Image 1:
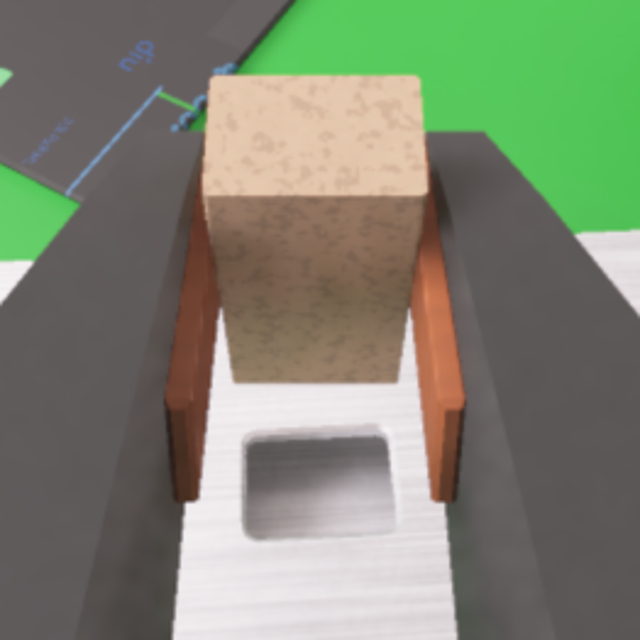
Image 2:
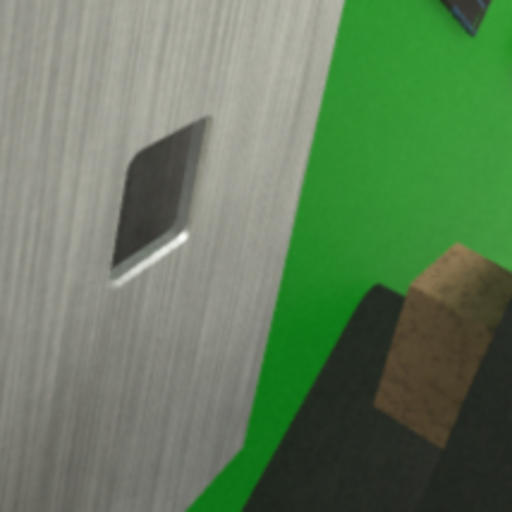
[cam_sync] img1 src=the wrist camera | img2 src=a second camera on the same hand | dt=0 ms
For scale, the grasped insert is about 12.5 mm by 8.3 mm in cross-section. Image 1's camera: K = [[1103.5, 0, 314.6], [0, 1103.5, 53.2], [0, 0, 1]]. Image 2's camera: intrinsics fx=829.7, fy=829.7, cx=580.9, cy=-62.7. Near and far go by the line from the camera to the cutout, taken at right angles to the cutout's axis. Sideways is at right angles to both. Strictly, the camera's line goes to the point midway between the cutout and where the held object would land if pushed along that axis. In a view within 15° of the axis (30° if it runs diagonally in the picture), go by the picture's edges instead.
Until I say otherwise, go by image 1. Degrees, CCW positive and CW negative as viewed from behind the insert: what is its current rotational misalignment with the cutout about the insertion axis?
-3.4°

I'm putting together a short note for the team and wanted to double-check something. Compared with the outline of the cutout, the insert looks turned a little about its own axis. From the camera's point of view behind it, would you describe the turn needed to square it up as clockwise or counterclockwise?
Counterclockwise

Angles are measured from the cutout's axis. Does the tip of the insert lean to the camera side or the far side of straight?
It leans to the far side, by 5.1°.
